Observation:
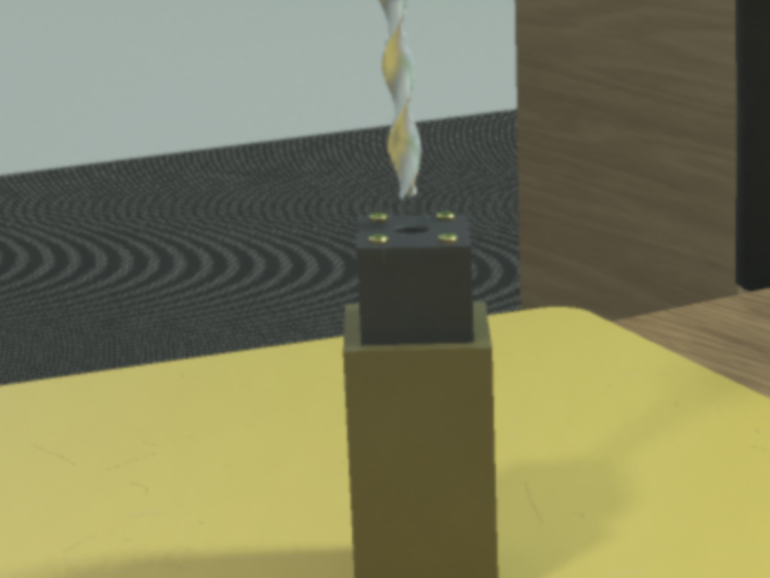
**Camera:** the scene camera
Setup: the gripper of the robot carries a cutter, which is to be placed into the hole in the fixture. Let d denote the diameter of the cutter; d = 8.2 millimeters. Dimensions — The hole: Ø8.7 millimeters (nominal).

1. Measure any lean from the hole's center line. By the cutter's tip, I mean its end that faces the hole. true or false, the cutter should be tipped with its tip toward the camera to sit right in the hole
true
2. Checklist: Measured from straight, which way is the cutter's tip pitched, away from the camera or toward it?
The tip is pitched 6° away from the camera.
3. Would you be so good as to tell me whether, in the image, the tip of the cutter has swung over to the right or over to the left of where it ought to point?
It has swung 2° over to the right.
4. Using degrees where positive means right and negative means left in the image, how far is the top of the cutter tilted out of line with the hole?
-2°
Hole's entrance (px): [410, 228]
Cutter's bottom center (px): [408, 193]
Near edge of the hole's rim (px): [410, 232]
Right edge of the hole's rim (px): [427, 228]
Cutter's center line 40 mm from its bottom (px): [396, 39]
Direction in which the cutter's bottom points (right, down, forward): [0.00, 0.89, 0.45]
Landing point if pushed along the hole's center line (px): [409, 225]
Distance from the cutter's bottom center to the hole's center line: 3.4 mm
